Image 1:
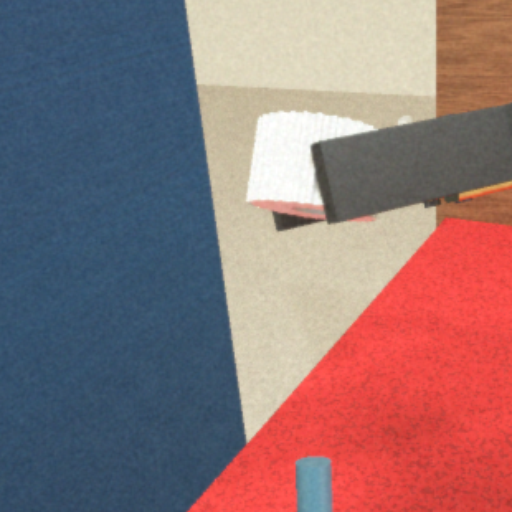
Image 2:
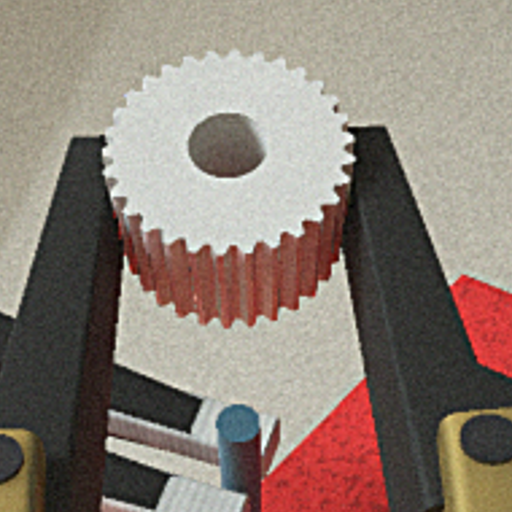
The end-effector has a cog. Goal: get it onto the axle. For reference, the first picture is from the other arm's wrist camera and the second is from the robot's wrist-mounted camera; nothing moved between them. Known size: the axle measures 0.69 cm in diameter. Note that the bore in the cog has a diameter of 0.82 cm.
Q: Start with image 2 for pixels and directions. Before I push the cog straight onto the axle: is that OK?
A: Not yet. Tilt the cog's back end 10° away from the camera, pivoting on its leading end. Move the cog 0.2 cm away from the camera. Then guide it straight on.
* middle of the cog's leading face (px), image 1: [311, 211]
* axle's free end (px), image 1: [313, 461]
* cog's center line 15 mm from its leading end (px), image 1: [322, 135]
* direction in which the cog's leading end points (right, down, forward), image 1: [-0.13, 0.99, -0.09]
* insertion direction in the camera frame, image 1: [0.03, 1.00, -0.03]
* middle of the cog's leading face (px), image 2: [232, 227]
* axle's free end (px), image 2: [238, 422]
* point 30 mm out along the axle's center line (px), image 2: [232, 308]
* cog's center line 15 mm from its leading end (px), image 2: [228, 151]
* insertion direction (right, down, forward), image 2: [-0.01, 0.72, 0.69]
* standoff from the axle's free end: 4.8 cm
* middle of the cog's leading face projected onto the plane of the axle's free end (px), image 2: [241, 431]
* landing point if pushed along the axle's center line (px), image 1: [320, 460]
